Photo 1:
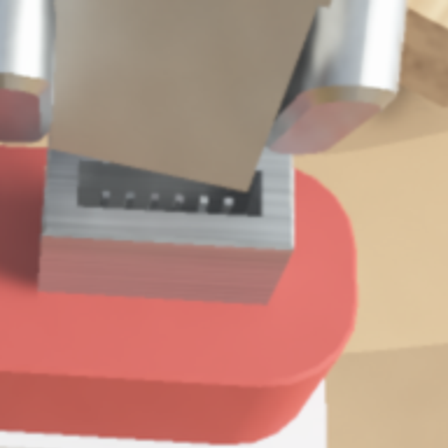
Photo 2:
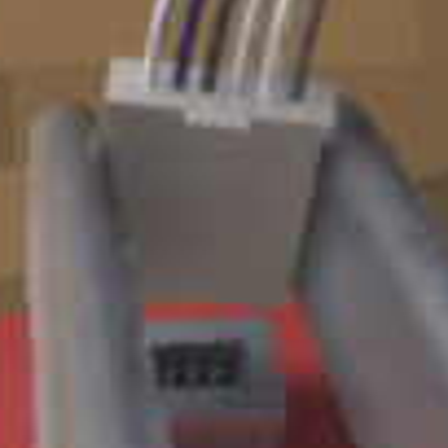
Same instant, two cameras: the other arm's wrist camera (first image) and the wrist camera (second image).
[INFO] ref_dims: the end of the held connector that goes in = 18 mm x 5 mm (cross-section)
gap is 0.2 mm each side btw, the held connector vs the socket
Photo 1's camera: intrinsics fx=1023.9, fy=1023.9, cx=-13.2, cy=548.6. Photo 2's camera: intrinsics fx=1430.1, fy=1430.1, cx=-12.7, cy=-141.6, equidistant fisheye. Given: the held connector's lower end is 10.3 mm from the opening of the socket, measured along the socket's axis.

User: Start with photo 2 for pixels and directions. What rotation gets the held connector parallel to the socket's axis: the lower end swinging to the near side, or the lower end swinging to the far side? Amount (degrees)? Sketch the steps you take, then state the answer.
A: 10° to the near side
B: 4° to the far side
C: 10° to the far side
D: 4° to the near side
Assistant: If it were straight, the held connector would be seen about 36° from end-on
It's seen about 40° from end-on
Its top leans 40 - 36 = 4° to the far side, so its lower end points to the near side
Answer: B
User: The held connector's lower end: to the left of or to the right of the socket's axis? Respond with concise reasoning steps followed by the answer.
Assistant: Lower end at (193, 281), socket at (158, 366)
Gap along the axis ≈ 10.3 mm
Pushed straight in, it lands at (185, 338)
Its miss has a component of 23.0 px right
Scale that way ≈ 9.82 px/mm
Offset = 23.0 / 9.82 = 2.3 mm
Answer: right
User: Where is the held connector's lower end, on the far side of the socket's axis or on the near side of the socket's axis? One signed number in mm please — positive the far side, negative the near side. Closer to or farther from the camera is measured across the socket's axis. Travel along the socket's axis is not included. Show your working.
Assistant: Photo 2: lower end at (193, 281), socket at (158, 366)
Photo 1: lower end at (153, 147), socket at (169, 188)
Let g be the gap along the axis, d the offset away from photo 2's camera, and s the offset to the right in photo 2
s ≈ 2.3 mm
In photo 2 it looks 8.7 mm out along the axis: 0.53 g + 0.85 d - 0.01 s = 8.7
In photo 1 it looks 3.0 mm out along the axis: 0.6 g - 0.8 d = 3.0
Solving: g = 10.2 mm, d = 3.9 mm
Answer: 3.9
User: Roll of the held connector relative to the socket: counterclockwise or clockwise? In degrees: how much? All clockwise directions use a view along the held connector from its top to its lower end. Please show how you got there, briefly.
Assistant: Across its lower end, its midline runs from (102, 269) to (285, 291)
Matched to the socket, that would run from (101, 283) to (284, 277)
So it's rolled about 11° clockwise
Answer: 11° clockwise
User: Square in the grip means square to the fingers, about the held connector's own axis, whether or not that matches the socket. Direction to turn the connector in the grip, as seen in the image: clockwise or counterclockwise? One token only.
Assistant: counterclockwise
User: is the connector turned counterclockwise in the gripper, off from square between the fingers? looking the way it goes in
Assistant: no
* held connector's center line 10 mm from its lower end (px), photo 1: (168, 73)
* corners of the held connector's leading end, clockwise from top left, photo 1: (63, 102), (258, 144), (246, 193), (49, 150)
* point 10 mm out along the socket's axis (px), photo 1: (187, 120)
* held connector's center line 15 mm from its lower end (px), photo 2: (210, 174)
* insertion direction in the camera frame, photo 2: [0.03, 0.79, 0.61]
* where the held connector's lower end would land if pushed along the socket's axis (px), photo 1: (138, 215)
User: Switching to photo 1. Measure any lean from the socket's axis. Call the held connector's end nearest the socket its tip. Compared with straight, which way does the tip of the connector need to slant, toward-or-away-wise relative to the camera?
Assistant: Toward the camera
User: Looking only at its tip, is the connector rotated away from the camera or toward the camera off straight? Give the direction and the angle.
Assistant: Away from the camera, 5°
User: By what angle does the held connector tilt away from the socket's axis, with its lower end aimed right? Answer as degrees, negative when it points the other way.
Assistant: 1
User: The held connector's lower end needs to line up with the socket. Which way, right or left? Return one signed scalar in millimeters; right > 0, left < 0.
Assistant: 2.4
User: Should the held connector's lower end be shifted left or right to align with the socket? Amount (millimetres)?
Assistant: 2.4 mm right
